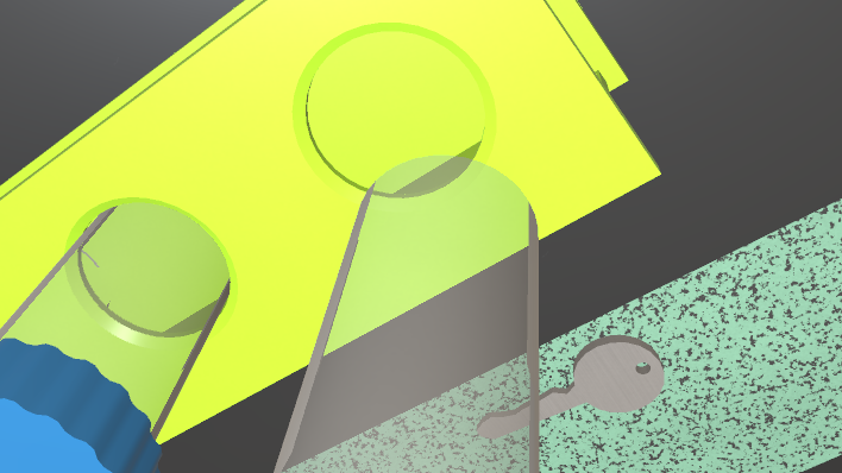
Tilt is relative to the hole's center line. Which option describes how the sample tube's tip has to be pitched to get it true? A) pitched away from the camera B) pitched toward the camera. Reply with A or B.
A
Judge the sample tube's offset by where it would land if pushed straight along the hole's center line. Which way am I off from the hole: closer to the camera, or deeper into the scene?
Deeper into the scene.
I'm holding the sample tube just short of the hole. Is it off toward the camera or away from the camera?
It's off away from the camera.
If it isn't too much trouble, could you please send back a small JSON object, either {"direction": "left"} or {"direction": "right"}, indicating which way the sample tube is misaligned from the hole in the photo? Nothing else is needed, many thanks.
{"direction": "right"}
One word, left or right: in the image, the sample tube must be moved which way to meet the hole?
left
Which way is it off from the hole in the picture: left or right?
Right
